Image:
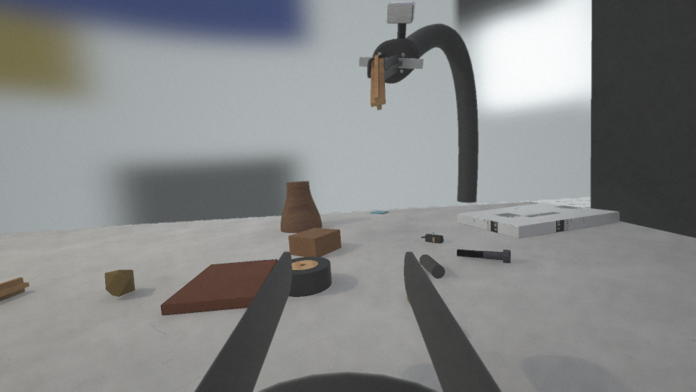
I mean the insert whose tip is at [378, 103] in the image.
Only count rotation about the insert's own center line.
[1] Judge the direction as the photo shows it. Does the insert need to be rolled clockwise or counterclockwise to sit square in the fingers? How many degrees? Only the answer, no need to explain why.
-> 11 deg clockwise
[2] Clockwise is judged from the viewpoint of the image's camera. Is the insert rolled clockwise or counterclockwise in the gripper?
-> counterclockwise
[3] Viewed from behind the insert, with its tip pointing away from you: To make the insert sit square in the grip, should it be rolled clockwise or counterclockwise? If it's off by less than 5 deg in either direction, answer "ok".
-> counterclockwise
